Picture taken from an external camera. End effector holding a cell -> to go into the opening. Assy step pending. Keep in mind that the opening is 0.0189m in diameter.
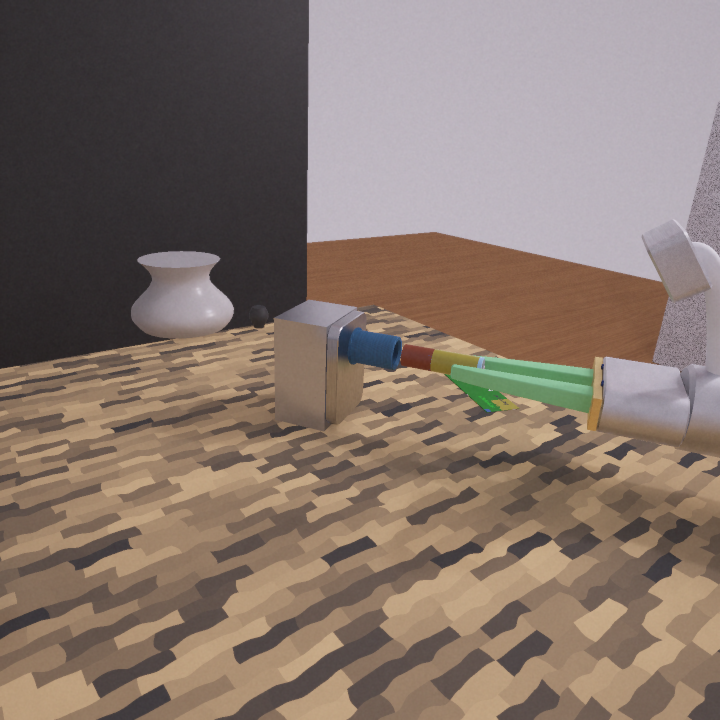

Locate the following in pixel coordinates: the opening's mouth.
(396, 353)

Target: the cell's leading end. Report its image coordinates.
(403, 354)

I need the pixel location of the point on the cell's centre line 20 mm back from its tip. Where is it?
(427, 359)

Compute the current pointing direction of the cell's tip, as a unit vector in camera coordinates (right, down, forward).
[-0.93, -0.18, 0.33]

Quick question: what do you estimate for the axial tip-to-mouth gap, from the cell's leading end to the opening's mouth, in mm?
6.4

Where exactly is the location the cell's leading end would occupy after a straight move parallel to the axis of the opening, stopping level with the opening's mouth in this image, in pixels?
(396, 353)

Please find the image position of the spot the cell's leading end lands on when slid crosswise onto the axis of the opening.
(404, 354)

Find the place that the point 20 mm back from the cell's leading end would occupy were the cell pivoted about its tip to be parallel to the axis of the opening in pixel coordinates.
(427, 359)

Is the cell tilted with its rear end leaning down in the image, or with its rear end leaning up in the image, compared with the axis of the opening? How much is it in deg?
0°

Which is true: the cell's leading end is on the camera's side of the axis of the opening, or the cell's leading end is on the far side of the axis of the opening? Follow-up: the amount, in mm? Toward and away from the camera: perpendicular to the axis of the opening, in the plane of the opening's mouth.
Can't tell exactly from this view: somewhere between 12.0 mm to the camera's side and 1.0 mm to the far side. I'd look again from closer, or from another side.

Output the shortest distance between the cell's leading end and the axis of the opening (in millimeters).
1.6
